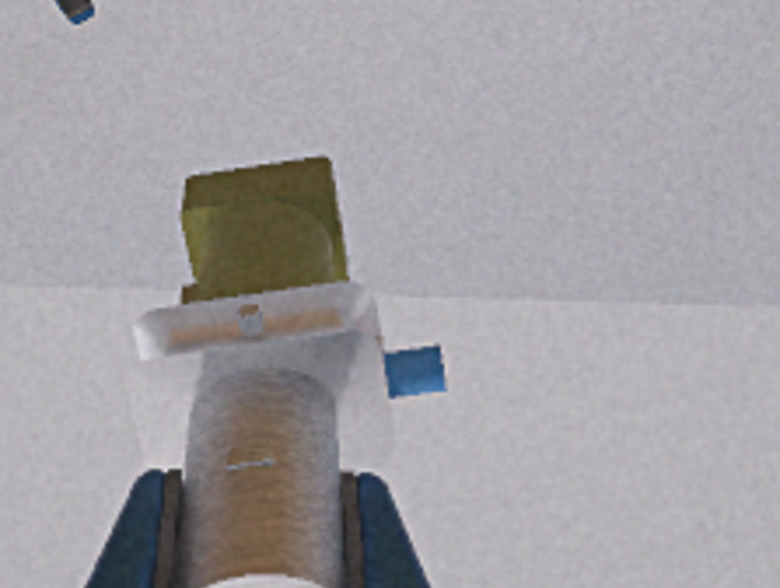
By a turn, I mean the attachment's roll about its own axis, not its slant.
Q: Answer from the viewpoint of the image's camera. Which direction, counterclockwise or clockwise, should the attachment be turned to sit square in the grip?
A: clockwise
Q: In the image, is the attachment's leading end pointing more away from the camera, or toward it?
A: away
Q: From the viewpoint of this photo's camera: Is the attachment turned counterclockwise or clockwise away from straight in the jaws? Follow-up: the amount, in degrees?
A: counterclockwise, 11°
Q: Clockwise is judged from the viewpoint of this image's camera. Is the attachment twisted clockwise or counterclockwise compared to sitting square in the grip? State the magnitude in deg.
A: counterclockwise, 11°
